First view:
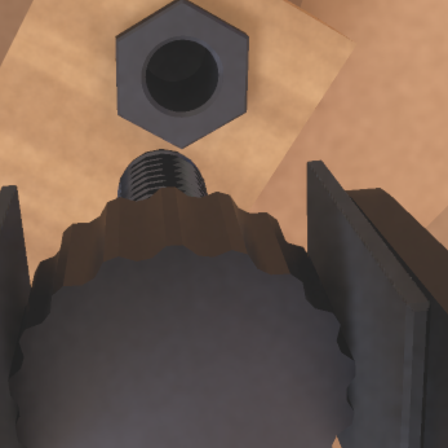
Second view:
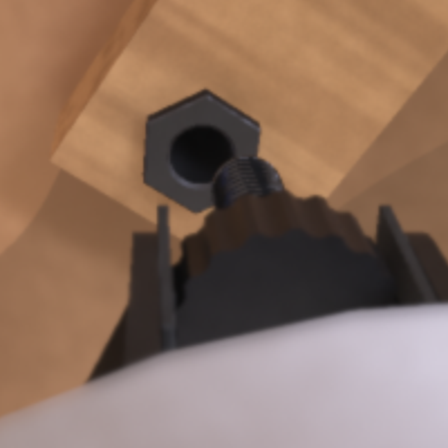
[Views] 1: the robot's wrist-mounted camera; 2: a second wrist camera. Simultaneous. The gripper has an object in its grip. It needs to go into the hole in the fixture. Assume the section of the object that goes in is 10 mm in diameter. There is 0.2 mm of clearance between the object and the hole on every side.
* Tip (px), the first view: [161, 189]
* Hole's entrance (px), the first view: [182, 77]
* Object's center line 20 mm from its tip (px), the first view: [169, 273]
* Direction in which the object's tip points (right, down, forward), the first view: [0.00, -0.39, 0.92]
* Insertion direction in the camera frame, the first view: [0.00, -0.35, 0.94]
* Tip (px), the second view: [246, 187]
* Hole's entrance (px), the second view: [201, 157]
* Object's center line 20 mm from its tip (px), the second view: [264, 252]
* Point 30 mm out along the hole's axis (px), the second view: [213, 242]
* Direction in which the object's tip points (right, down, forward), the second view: [-0.01, -0.40, 0.92]
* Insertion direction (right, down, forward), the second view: [0.00, -0.43, 0.90]
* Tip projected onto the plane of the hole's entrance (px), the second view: [230, 119]
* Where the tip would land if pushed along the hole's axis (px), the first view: [153, 125]
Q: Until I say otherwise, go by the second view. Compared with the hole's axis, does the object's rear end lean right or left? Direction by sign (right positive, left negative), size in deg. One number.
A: 1.0
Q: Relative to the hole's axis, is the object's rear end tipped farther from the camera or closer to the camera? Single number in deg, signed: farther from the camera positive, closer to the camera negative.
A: -1.8
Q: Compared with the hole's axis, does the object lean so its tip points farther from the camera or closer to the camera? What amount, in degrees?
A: 1.8 degrees farther
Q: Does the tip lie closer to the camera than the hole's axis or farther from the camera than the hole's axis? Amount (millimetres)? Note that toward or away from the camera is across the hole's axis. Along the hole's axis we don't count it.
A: 5.6 mm closer
